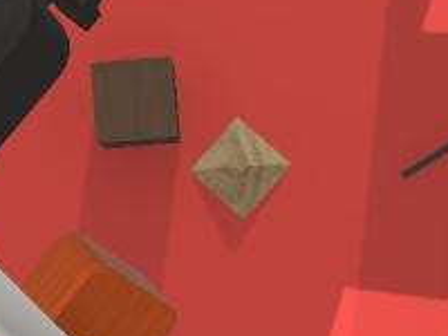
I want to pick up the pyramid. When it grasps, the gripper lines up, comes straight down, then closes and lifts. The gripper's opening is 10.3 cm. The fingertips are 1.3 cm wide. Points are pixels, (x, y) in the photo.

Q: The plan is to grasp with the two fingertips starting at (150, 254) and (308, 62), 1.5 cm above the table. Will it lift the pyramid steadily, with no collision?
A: No.
